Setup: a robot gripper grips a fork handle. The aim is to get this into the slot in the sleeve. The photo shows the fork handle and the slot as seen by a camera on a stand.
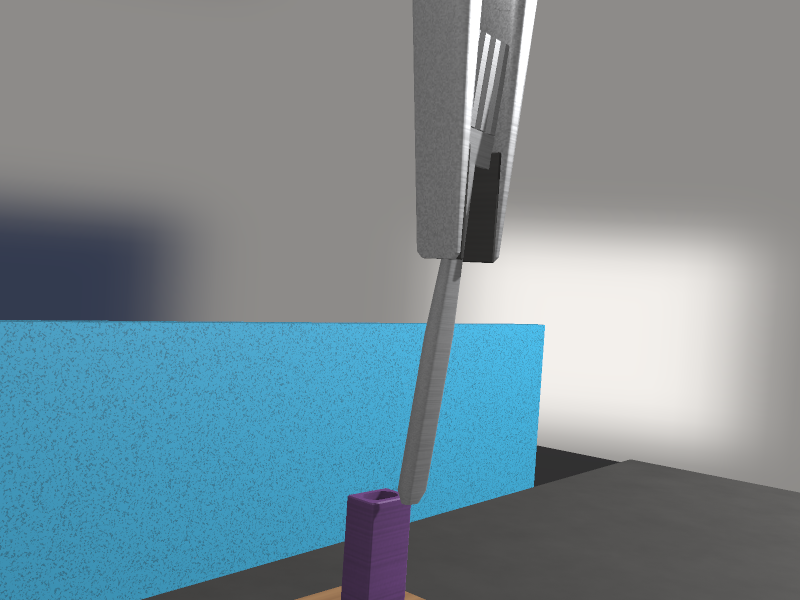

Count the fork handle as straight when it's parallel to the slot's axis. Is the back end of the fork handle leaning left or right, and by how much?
Right, 6°
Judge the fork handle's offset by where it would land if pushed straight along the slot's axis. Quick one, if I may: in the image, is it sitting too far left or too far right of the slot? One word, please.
right
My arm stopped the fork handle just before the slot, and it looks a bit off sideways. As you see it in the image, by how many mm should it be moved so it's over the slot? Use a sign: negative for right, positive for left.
+9.3 mm
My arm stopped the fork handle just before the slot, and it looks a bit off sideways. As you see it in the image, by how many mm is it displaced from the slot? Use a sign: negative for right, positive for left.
-9.3 mm
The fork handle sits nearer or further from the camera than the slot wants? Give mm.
Nearer, 8.0 mm.
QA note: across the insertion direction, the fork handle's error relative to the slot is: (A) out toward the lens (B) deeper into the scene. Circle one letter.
A
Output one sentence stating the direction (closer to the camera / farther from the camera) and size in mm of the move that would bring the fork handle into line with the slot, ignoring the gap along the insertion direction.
Move it 8.0 mm farther from the camera.
